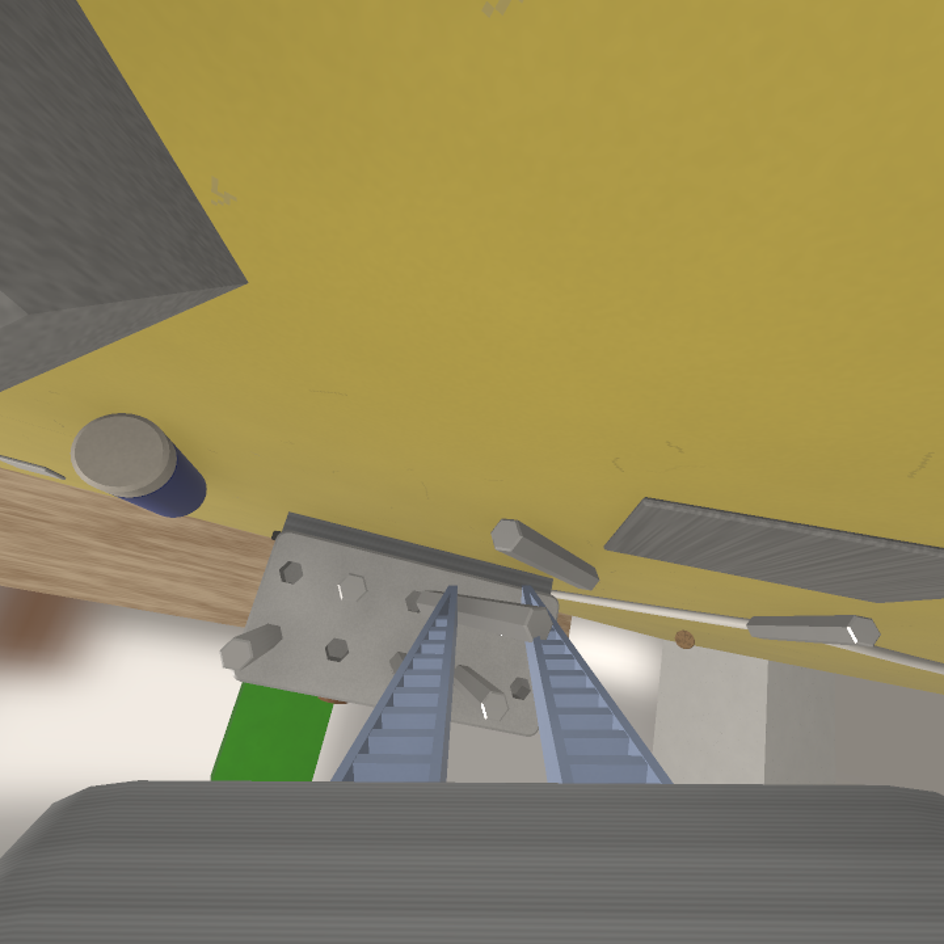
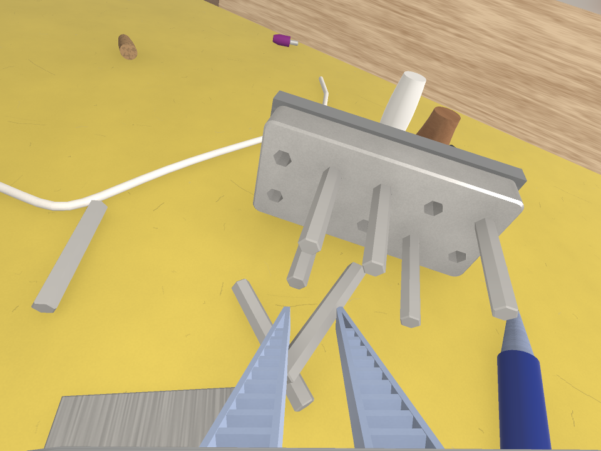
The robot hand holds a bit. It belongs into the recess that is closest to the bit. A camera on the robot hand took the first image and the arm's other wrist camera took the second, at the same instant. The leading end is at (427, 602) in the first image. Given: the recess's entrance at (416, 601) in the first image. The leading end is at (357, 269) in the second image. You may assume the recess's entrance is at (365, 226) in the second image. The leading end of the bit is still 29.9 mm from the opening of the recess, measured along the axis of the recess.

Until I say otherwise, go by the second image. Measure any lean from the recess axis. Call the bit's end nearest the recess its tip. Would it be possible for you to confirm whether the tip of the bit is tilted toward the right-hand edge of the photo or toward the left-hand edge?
It is tilted toward the right-hand edge.
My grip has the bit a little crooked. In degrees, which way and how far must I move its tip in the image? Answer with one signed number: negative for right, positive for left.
19°
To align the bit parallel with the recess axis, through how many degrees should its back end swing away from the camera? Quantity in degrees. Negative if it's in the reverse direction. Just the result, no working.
4
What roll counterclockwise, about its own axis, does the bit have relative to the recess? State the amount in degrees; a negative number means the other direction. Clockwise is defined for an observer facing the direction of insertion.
13
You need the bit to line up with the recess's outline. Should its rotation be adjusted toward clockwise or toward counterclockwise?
It should be adjusted toward clockwise.
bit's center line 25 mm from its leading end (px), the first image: (463, 609)
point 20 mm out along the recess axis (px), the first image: (422, 603)
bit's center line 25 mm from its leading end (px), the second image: (331, 305)
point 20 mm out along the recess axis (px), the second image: (360, 253)
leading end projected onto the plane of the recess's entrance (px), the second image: (364, 226)
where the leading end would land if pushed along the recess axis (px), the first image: (417, 599)
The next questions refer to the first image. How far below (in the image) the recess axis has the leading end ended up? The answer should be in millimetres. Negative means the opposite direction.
-1
